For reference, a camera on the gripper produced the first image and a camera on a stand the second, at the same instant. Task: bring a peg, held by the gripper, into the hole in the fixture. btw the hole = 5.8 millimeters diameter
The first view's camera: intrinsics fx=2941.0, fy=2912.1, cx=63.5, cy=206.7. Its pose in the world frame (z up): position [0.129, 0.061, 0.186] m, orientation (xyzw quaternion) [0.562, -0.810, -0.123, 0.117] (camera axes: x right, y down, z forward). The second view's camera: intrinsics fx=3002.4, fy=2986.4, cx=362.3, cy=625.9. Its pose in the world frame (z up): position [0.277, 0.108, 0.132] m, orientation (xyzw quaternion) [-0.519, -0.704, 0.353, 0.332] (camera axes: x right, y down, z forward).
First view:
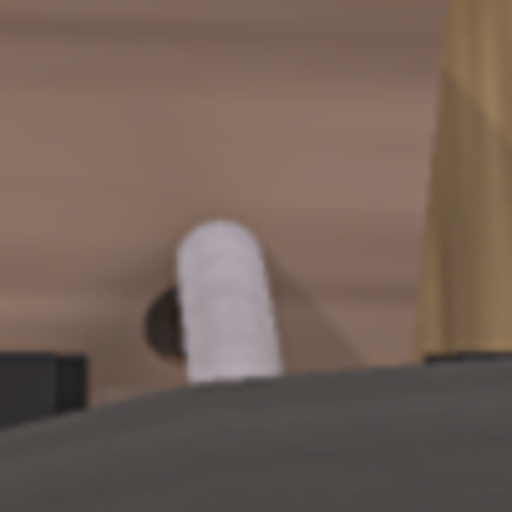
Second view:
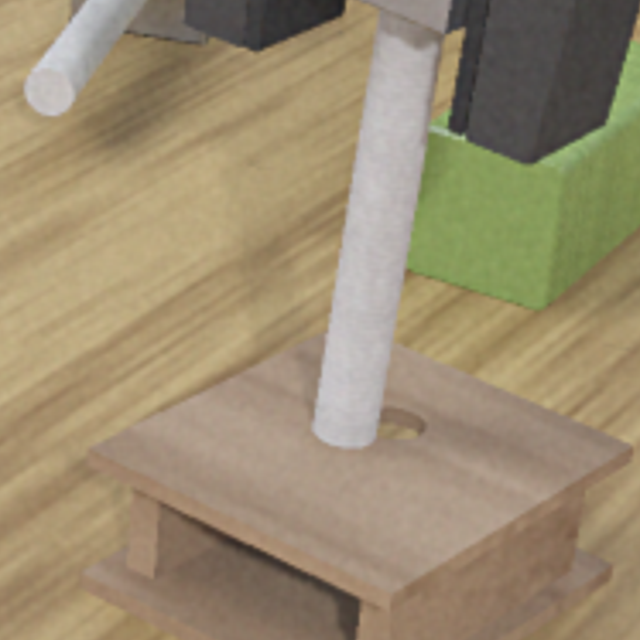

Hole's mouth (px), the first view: (188, 325)
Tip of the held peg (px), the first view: (219, 261)
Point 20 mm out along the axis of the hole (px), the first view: (220, 454)
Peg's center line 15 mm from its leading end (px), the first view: (232, 352)
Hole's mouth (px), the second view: (392, 423)
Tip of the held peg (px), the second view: (344, 431)
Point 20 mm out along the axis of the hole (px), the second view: (418, 206)
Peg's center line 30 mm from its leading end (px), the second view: (399, 100)
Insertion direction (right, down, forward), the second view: [-0.10, 0.84, 0.53]
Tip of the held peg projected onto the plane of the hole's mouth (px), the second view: (344, 434)
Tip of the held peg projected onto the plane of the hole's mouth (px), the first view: (219, 259)
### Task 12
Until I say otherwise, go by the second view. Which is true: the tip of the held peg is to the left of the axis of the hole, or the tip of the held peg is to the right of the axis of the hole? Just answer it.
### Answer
Left
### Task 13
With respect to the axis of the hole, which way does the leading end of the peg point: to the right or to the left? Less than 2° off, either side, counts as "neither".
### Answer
Left
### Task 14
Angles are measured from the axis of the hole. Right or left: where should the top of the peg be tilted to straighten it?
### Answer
left
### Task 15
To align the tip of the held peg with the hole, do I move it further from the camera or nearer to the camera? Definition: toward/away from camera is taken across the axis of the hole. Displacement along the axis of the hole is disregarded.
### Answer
Further
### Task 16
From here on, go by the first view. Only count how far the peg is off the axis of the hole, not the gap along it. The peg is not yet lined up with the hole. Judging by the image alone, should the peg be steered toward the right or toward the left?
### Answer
Toward the left
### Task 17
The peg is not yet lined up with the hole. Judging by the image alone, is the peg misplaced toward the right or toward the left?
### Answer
Toward the right
